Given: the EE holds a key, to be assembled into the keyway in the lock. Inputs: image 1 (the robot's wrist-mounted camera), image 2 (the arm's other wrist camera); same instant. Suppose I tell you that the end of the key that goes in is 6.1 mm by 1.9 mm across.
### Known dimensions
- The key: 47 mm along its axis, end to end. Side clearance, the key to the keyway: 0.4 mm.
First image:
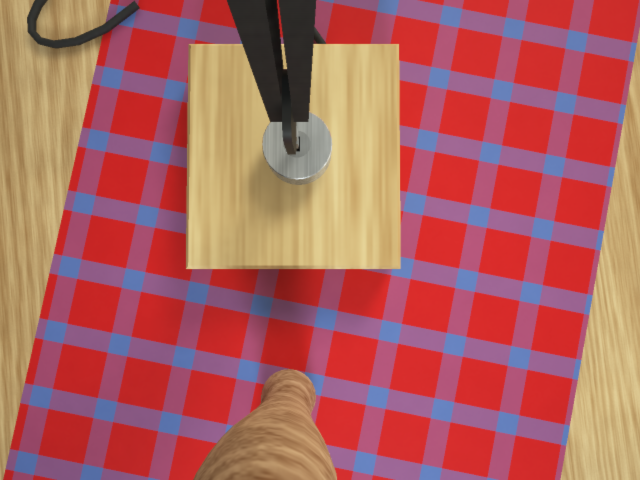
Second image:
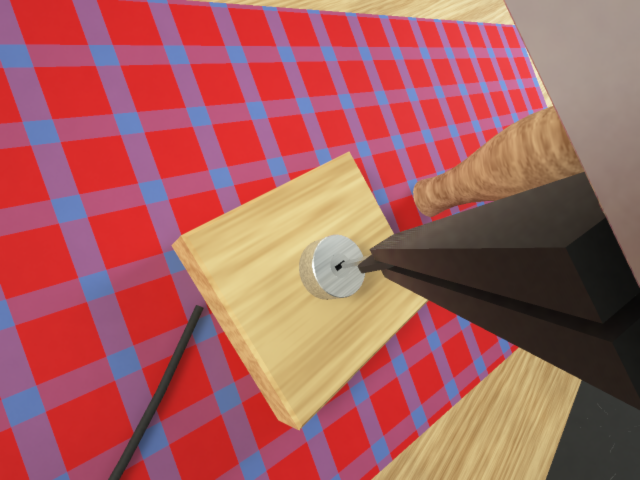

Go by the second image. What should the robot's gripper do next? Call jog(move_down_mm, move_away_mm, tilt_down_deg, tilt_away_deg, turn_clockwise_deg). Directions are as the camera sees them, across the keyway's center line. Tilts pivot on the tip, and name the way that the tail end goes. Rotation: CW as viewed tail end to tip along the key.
jog(0.1, -0.2, 0, 0, 0)
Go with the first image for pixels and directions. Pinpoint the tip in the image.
(296, 143)
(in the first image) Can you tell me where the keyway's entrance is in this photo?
(297, 144)
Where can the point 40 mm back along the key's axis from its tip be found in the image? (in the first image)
(288, 108)
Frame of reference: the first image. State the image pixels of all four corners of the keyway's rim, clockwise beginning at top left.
(294, 136), (300, 136), (300, 151), (294, 151)
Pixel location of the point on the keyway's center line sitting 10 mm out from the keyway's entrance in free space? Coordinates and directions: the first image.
(295, 137)
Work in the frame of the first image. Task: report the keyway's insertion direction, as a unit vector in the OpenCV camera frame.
[0.00, 0.03, 1.00]
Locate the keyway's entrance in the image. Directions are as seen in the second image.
(340, 265)
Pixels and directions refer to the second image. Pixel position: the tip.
(343, 264)
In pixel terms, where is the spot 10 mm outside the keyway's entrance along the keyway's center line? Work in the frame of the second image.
(352, 262)
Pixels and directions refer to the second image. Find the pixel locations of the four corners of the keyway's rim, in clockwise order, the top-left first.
(334, 266), (343, 259), (346, 264), (337, 271)
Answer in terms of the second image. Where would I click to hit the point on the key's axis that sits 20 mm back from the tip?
(368, 258)
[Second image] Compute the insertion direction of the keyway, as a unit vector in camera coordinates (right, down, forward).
[-0.52, 0.20, 0.83]
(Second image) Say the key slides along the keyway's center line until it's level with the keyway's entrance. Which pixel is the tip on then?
(340, 265)
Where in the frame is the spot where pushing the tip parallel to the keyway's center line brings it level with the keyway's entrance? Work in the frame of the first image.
(297, 144)
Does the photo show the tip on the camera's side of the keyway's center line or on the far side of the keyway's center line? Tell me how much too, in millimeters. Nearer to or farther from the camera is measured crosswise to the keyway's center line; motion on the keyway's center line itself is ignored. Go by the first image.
camera's side, 0.3 mm
